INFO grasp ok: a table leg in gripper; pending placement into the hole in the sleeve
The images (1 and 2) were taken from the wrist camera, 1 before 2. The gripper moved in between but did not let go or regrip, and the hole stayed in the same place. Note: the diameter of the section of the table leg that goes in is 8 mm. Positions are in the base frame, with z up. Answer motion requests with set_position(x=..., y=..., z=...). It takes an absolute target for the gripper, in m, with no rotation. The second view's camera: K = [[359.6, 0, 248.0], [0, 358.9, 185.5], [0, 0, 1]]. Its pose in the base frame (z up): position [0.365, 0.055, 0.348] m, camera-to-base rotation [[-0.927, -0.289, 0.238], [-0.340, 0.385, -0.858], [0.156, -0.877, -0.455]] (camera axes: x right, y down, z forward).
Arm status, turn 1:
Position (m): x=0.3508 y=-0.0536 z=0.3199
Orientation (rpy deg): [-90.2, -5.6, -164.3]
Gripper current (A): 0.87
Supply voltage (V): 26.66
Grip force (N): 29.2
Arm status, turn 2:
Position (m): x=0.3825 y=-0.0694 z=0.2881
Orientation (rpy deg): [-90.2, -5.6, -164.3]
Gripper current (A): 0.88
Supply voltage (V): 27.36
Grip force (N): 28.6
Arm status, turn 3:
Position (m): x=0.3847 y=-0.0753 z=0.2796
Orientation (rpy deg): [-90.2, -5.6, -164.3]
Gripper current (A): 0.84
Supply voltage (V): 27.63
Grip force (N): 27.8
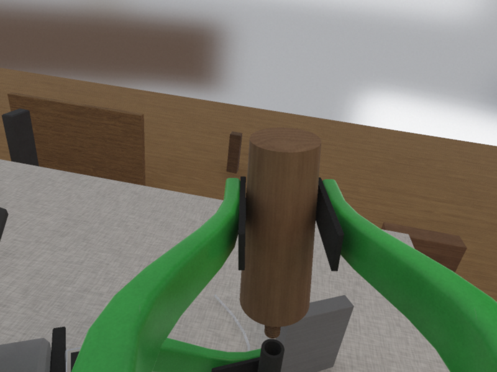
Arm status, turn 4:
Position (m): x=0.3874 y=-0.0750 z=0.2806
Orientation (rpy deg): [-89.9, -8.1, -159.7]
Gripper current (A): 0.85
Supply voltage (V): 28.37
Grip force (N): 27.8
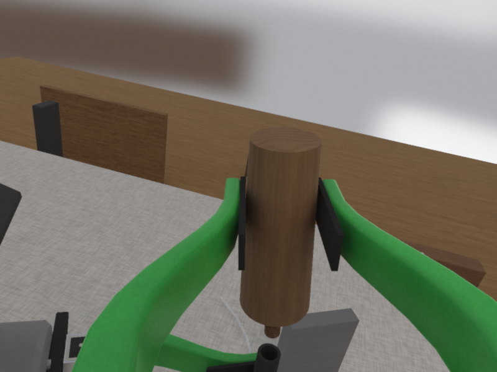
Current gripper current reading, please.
0.85 A
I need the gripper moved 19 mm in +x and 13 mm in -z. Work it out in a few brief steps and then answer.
Now at x=0.3874 y=-0.0750 z=0.2806
Move by x=0.0190 y=0.0000 z=-0.0130
x: 0.3874 + 0.0190 = 0.4064
y: -0.0750 + 0.0000 = -0.0750
z: 0.2806 - 0.0130 = 0.2676
=> set_position(x=0.4064, y=-0.0750, z=0.2676)
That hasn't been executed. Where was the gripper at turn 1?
x=0.3508 y=-0.0536 z=0.3199
